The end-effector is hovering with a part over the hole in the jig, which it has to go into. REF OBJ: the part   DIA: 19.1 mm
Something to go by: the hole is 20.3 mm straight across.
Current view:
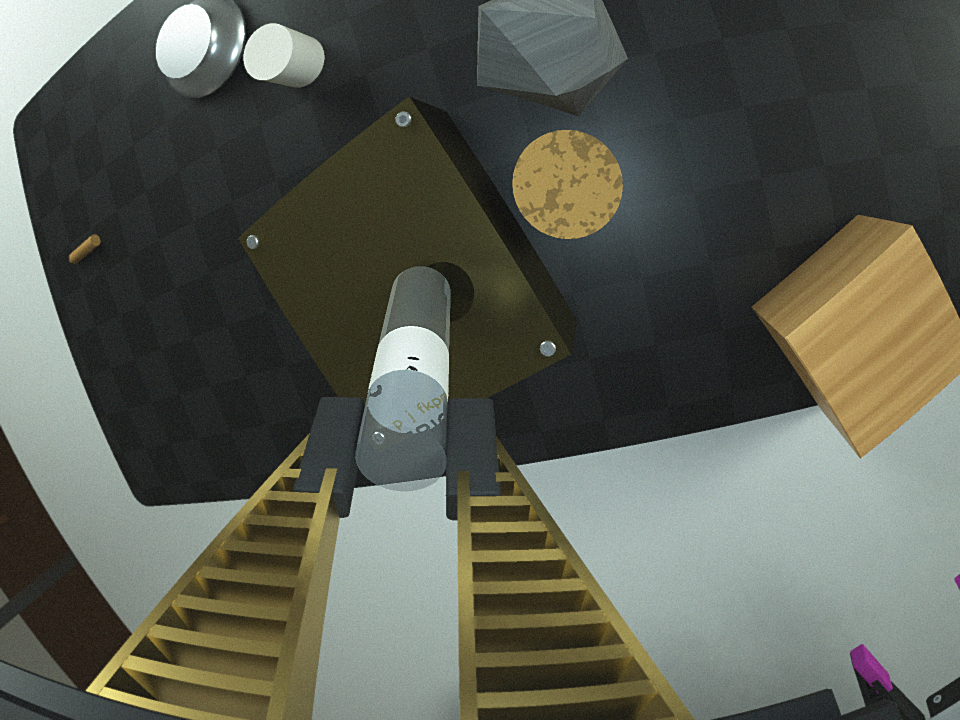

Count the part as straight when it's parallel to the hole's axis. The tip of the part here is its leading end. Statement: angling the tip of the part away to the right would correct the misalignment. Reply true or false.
true
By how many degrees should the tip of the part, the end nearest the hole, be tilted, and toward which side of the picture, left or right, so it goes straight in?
14° to the right
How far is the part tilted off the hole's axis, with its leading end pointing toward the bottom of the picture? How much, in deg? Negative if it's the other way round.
-15
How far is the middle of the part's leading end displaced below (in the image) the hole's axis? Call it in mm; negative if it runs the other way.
-0.6
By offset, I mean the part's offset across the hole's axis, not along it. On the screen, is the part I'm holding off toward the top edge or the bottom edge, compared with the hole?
top
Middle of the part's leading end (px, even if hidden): [421, 291]
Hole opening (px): [444, 292]
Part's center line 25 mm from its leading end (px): [416, 331]
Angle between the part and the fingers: 0°
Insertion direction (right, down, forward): [0.22, -0.32, 0.92]
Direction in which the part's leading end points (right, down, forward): [-0.03, -0.56, 0.83]
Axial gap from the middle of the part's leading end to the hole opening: 3.2 mm
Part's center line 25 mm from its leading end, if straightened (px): [393, 309]
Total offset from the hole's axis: 6.8 mm
